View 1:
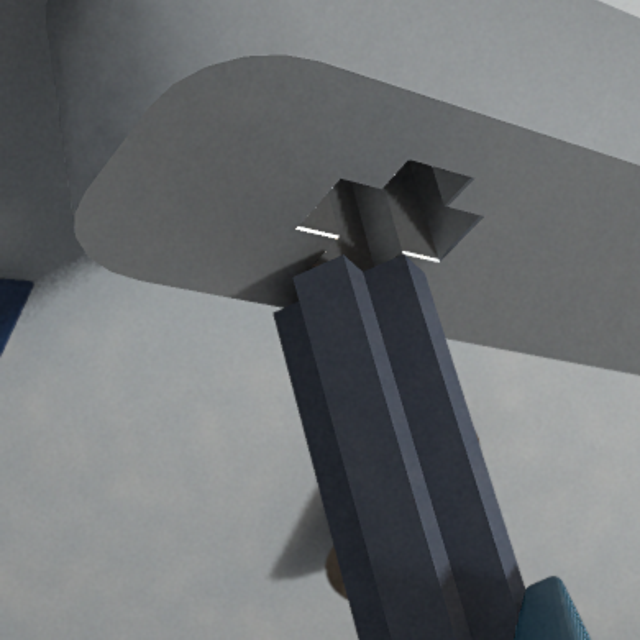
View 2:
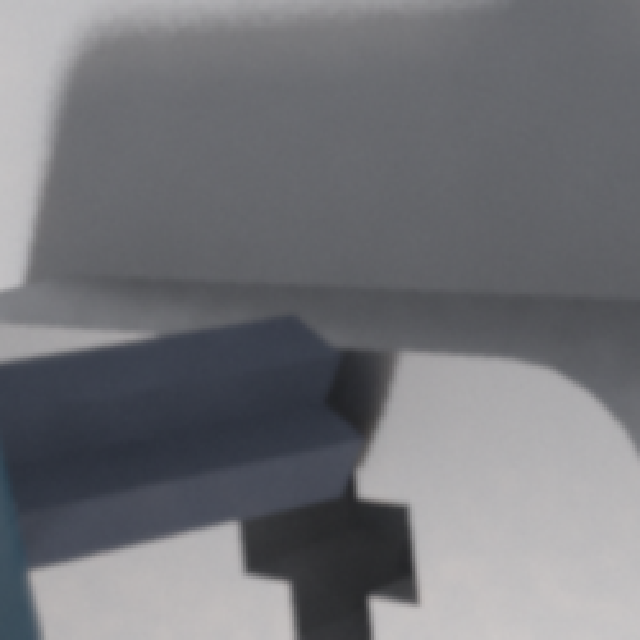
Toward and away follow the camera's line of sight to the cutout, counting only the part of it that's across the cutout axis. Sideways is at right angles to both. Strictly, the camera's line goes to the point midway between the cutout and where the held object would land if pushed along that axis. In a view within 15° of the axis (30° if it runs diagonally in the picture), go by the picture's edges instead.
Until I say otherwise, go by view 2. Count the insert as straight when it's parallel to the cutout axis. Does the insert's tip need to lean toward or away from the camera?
It needs to lean away from the camera.

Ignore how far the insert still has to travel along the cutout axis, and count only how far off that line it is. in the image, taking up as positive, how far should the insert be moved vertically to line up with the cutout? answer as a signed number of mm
-11 mm

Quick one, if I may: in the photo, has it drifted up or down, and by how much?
Up, 11 mm

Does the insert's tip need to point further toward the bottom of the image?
No

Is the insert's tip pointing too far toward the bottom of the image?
Yes

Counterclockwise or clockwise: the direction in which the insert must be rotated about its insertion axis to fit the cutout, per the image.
counterclockwise

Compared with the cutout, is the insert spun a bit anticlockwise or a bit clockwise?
clockwise
